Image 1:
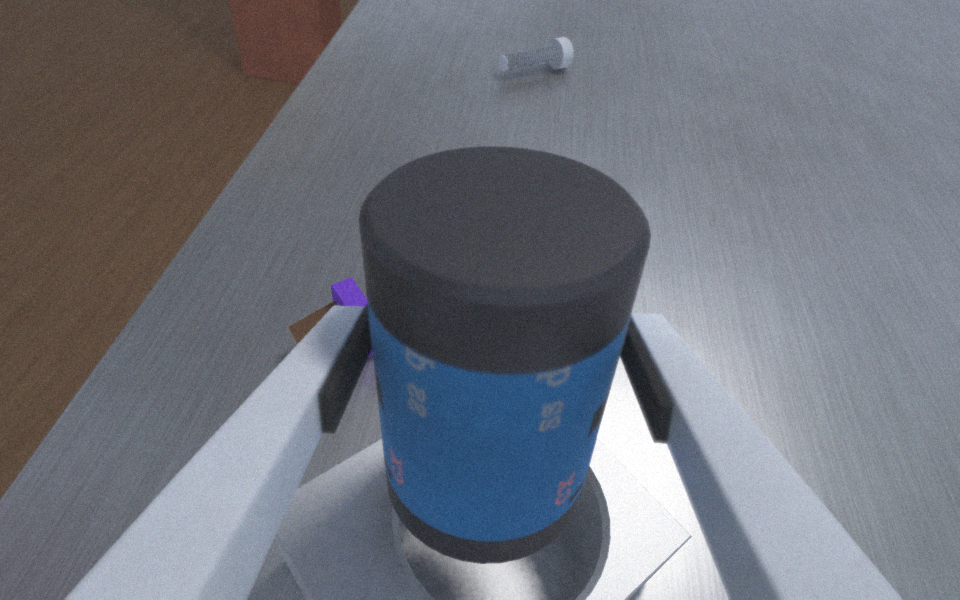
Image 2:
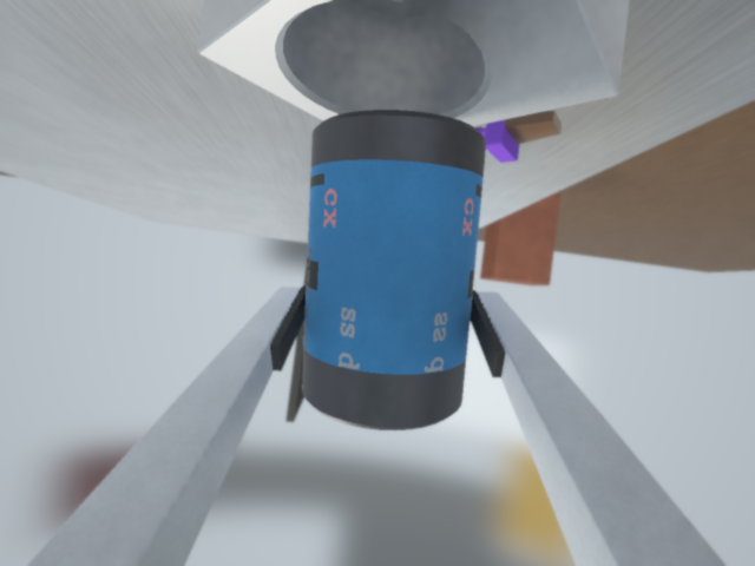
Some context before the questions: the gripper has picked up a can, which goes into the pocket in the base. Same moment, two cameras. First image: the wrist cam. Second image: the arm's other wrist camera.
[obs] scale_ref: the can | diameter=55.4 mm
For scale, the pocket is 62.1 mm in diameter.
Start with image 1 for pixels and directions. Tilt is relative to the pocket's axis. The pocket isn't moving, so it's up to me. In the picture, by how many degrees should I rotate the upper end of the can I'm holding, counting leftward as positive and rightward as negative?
-5°
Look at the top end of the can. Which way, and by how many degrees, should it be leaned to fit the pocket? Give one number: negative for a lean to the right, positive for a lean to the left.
-5°
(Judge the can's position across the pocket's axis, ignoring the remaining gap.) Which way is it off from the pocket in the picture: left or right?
Left
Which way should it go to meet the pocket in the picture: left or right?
Right
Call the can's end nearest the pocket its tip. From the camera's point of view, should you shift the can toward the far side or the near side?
The near side
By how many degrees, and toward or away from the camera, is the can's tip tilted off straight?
7 degrees, toward the camera.
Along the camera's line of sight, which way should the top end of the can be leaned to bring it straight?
Toward the camera
